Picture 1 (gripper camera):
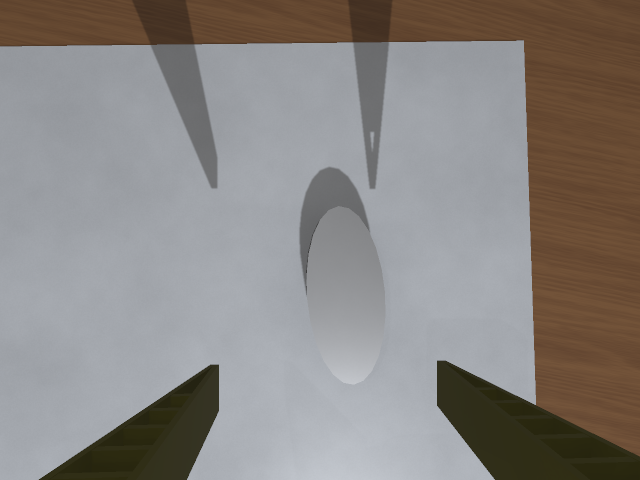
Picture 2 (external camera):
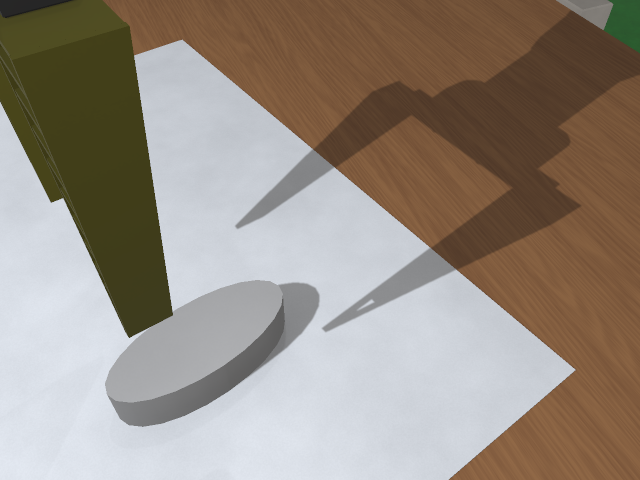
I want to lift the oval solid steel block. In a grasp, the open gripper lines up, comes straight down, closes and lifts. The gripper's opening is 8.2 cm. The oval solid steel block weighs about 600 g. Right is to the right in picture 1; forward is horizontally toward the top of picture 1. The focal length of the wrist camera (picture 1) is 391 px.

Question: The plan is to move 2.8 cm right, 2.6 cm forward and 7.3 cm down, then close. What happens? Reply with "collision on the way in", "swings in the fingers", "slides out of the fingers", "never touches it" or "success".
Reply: success
